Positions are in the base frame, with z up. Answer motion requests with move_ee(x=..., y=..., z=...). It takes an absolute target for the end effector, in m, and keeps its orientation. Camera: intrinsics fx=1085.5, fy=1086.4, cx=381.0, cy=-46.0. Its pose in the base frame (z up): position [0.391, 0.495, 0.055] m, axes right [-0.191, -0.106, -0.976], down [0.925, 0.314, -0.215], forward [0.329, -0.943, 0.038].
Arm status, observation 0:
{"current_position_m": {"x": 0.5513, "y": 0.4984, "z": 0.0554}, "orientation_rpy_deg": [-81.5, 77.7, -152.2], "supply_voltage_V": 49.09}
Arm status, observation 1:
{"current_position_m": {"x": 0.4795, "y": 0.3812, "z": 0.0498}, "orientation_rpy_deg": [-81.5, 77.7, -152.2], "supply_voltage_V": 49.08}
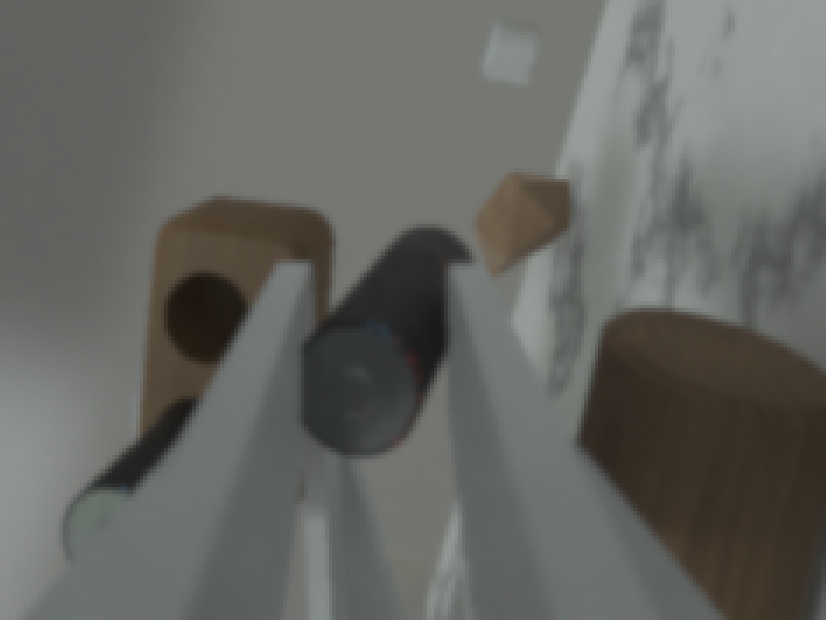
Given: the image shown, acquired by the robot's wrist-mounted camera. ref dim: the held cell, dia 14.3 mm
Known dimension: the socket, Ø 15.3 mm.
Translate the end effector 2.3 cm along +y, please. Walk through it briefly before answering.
Now at {"x": 0.4795, "y": 0.3812, "z": 0.0498}
Move by {"x": 0.0000, "y": 0.0230, "z": 0.0000}
x: 0.4795 + 0.0000 = 0.4795
y: 0.3812 + 0.0230 = 0.4042
z: 0.0498 + 0.0000 = 0.0498
Answer: move_ee(x=0.4795, y=0.4042, z=0.0498)
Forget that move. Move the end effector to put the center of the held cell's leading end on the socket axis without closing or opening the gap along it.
move_ee(x=0.5009, y=0.3823, z=0.0851)
